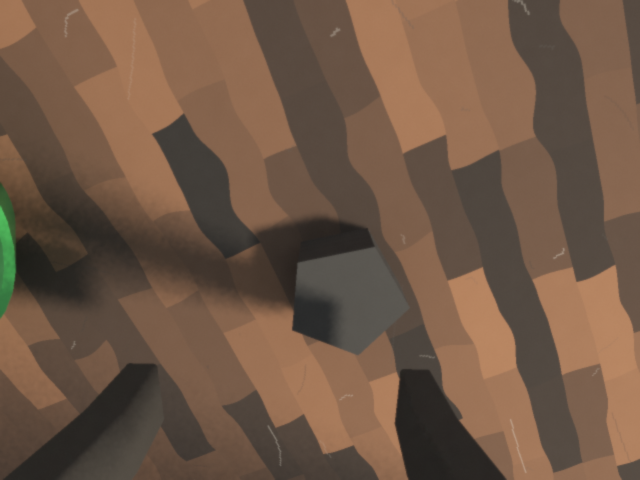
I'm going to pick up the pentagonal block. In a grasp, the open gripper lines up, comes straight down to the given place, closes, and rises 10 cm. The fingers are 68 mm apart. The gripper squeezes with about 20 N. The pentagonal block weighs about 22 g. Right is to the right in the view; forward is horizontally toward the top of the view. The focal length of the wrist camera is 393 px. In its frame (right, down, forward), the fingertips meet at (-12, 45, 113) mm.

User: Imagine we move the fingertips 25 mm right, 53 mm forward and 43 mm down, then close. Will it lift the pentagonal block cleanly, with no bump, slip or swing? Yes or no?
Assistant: No

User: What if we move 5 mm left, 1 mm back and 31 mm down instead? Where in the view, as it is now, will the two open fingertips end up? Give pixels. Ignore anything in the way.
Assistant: (179, 334) and (366, 338)

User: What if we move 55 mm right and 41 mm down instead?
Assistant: (343, 319) and (519, 323)
